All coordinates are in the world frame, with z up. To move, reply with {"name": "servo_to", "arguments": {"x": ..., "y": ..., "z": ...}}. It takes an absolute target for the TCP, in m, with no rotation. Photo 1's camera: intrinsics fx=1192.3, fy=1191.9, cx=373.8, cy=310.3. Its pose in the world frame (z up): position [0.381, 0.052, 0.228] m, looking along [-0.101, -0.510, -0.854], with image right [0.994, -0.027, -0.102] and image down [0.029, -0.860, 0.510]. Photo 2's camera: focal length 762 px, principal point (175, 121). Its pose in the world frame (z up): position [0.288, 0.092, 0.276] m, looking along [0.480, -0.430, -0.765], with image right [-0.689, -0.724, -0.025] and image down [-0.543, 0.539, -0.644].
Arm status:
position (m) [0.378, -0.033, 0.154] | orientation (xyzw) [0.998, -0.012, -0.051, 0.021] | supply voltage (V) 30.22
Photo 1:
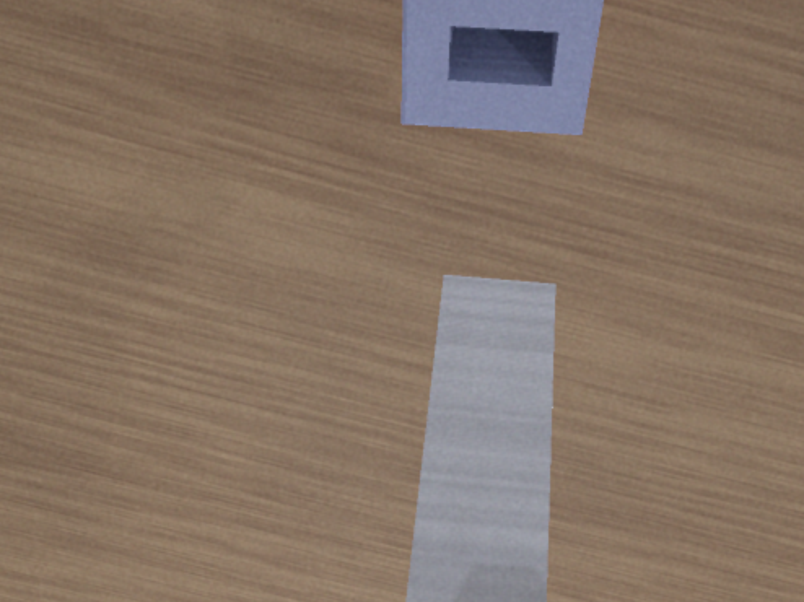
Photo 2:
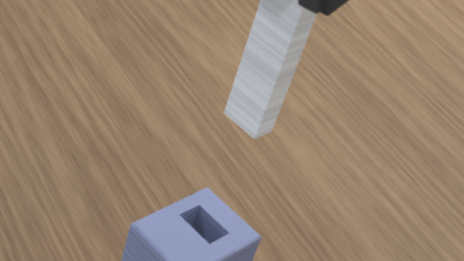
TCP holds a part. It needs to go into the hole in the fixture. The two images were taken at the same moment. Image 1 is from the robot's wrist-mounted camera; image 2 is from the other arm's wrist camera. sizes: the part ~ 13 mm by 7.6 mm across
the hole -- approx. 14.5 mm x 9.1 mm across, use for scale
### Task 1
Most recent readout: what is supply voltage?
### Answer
30.22 V

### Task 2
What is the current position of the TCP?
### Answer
[0.378, -0.033, 0.154]

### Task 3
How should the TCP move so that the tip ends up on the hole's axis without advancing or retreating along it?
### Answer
{"name": "servo_to", "arguments": {"x": 0.377, "y": -0.027, "z": 0.156}}
